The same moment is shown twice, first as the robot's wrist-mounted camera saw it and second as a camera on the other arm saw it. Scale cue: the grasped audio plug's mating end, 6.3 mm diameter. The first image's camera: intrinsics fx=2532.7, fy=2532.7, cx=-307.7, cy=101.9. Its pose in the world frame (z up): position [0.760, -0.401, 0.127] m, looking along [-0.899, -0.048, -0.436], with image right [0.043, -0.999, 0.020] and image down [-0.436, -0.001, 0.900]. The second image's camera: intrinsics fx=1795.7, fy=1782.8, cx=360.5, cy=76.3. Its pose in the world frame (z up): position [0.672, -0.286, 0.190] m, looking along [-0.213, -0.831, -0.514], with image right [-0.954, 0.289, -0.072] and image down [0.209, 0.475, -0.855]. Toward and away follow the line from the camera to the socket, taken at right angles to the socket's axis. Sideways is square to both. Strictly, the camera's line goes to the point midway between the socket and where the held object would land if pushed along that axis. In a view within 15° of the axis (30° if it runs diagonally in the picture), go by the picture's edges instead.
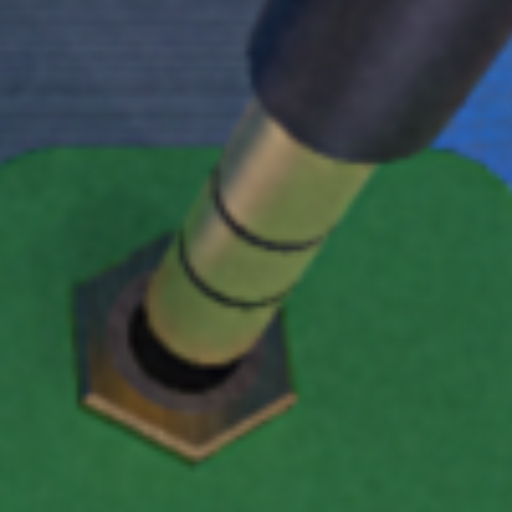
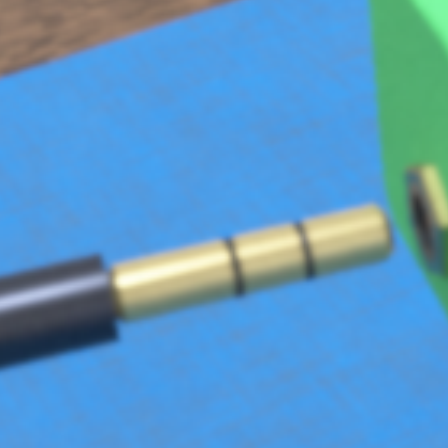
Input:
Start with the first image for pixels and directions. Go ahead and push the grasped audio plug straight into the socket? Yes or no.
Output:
Yes. It's lined up and straight, so slide it straight in.
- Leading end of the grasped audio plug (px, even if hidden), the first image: [200, 314]
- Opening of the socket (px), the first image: [185, 338]
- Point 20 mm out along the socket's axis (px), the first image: [275, 194]
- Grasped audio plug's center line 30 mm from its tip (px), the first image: [354, 67]
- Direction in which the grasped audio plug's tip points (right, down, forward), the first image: [-0.04, 0.44, 0.90]
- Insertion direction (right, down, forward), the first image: [-0.04, 0.44, 0.90]
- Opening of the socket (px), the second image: [422, 222]
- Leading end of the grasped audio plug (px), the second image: [388, 230]
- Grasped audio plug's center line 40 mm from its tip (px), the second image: [12, 319]
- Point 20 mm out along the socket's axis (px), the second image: [240, 265]
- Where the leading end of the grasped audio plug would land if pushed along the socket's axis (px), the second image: [422, 222]
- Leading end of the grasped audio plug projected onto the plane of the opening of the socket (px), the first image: [185, 338]
